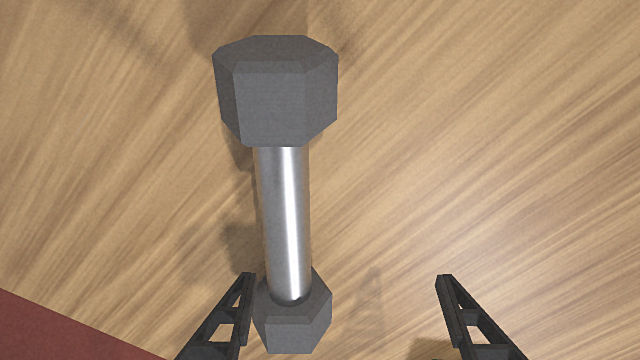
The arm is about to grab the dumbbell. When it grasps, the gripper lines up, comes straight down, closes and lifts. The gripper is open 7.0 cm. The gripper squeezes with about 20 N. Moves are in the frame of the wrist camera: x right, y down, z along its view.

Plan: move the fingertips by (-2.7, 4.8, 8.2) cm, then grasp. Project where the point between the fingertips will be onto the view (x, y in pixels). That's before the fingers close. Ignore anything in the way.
(292, 324)

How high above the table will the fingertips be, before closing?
1.9 cm

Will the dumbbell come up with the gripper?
No

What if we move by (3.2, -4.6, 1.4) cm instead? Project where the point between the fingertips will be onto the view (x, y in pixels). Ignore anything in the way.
(418, 162)

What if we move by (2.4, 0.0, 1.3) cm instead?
(400, 270)
